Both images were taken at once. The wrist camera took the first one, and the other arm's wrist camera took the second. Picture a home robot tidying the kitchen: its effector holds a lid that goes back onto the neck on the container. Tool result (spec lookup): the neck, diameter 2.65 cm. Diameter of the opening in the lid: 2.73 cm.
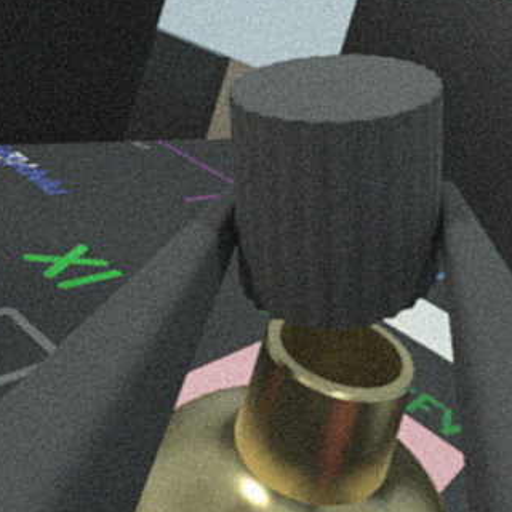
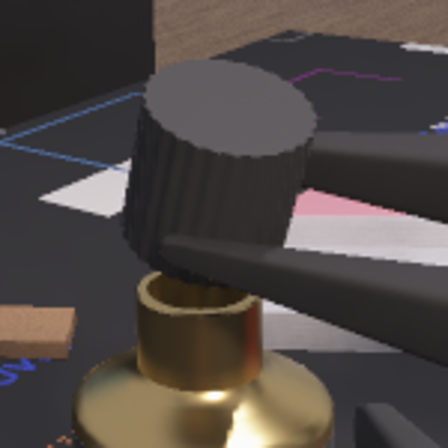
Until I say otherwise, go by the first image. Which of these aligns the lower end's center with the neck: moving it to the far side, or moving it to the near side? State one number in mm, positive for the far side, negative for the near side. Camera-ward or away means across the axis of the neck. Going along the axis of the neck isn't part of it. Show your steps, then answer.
The first image: lower end at [340, 262], neck at [341, 346]
The second image: lower end at [201, 232], neck at [198, 288]
Let g be the gap along the axis, d the offset away from the first image's camera, and s the offset to the right in the first image
s ≈ -4.3 mm
In the first image it looks 11.8 mm out along the axis: 0.89 g + 0.46 d + 0.01 s = 11.8
In the second image it looks 0.8 mm across the axis (right is positive): -0.99 d + 0.13 s = 0.8
Solving: g = 14.0 mm, d = -1.4 mm
Final answer: 1.4

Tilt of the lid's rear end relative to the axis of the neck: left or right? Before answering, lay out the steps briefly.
Lower end at [340, 262]
30 mm back along its center line: [337, 91]
If it were straight, that would be at [393, 91]
The difference has a component of 51.3 px left
At about 6.17 px/mm, that's 51.3 / 6.17 = 8.3 mm
Its rear end leans asin(8.3 / 30) = 16° that way, so its lower end points right
Final answer: Left

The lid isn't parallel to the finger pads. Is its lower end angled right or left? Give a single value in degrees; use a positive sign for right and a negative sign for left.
0

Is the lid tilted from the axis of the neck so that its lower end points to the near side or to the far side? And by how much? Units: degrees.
Far side, 13 degrees
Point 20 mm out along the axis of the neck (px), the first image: [376, 233]
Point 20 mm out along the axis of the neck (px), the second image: [196, 197]
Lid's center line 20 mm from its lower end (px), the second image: [218, 153]
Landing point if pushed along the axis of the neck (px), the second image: [202, 296]
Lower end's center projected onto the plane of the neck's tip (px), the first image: [316, 342]

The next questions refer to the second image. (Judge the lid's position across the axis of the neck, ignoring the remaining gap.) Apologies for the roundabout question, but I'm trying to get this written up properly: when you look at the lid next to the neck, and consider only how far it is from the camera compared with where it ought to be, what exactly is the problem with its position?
It's too close to the camera

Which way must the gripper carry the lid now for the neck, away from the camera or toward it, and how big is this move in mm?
Away from the camera, 4.4 mm.
